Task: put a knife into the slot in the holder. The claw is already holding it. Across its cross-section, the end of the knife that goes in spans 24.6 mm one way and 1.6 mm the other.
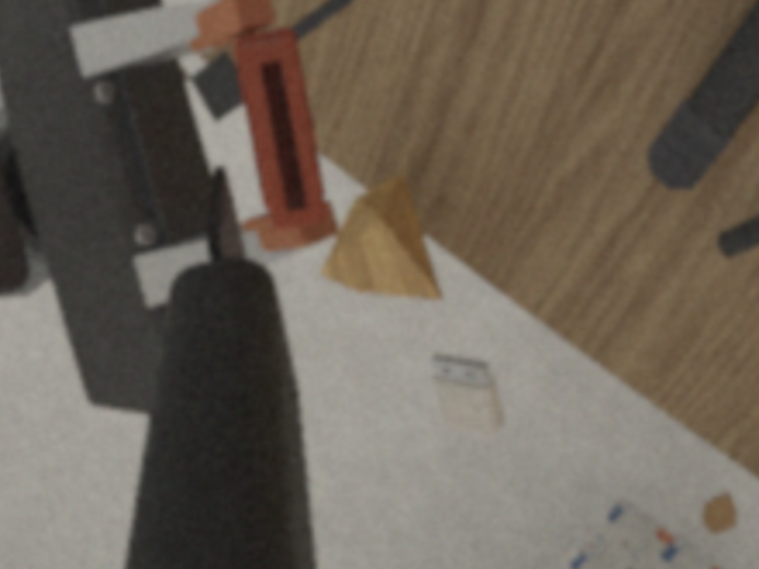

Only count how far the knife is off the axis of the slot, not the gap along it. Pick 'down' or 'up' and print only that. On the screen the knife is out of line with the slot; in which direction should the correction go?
up
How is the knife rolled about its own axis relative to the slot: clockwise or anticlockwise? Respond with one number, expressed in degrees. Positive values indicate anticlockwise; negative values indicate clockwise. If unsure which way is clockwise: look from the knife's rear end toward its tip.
+1
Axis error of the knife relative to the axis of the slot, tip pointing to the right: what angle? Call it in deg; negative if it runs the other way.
0
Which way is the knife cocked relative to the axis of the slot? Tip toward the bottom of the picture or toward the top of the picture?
up
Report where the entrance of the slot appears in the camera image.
(284, 136)
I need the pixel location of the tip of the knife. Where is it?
(236, 223)
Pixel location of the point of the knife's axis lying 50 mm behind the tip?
(234, 394)
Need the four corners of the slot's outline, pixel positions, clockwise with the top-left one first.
(259, 63), (280, 59), (308, 208), (287, 212)
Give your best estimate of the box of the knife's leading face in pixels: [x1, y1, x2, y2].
[228, 195, 245, 251]
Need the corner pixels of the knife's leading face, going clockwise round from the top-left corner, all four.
(228, 196), (233, 195), (245, 250), (240, 251)
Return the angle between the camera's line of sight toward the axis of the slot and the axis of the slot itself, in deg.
8°
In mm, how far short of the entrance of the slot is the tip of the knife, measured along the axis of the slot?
Unclear when looking along the axis: roughly 14 to 32 mm. A look from the side would help.
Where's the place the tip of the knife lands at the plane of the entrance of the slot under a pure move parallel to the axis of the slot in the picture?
(238, 196)
